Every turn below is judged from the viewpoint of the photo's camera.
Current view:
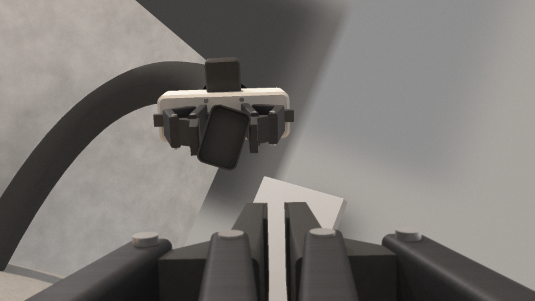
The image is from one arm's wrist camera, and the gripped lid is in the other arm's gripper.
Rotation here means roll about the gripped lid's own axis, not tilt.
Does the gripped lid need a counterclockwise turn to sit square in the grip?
Yes
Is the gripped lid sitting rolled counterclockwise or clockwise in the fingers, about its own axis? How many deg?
Clockwise, 20 degrees
